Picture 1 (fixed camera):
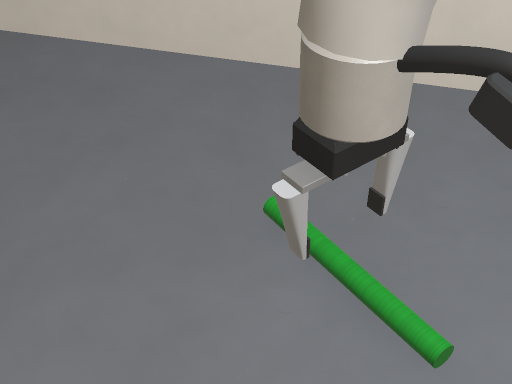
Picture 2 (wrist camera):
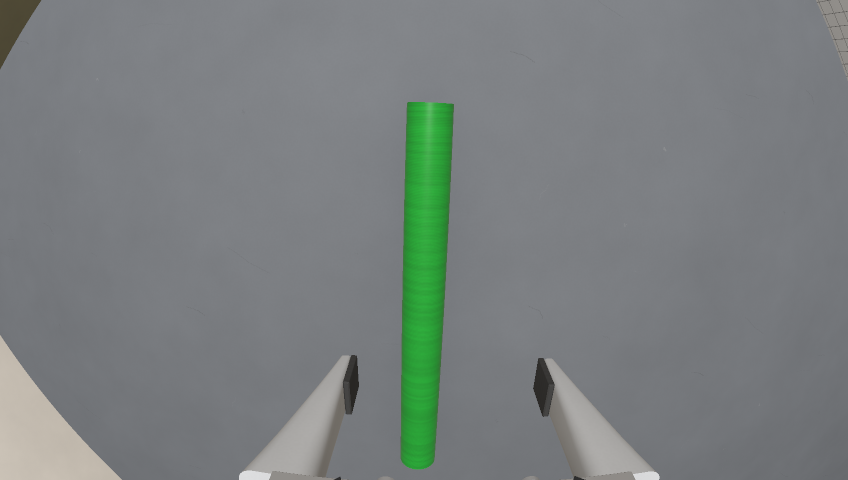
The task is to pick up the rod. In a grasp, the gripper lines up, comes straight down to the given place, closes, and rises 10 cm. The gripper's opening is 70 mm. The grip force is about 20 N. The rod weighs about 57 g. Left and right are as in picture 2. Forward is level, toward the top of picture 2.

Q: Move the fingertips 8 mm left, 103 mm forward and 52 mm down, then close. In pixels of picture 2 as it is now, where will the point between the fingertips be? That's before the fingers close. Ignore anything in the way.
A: (428, 99)

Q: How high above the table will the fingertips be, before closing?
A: 6 mm

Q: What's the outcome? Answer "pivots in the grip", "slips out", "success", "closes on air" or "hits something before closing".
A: success

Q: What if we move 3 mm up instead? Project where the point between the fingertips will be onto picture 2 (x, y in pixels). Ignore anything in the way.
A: (447, 378)

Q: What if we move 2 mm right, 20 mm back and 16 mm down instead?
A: (449, 390)

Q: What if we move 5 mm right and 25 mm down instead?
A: (456, 342)

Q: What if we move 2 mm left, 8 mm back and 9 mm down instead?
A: (442, 376)
